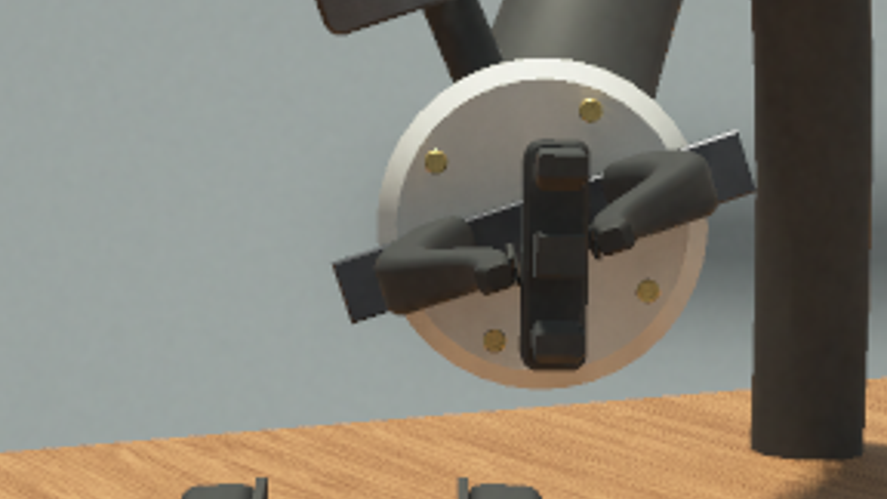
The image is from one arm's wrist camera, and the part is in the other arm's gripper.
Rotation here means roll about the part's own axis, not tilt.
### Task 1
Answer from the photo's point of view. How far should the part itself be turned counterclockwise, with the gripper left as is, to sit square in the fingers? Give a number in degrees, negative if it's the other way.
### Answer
19
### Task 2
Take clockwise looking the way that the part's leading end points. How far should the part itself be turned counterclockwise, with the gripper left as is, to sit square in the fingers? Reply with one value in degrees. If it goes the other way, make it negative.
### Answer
-19
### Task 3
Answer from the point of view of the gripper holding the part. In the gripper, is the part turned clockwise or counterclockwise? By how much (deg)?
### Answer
Counterclockwise, 19°
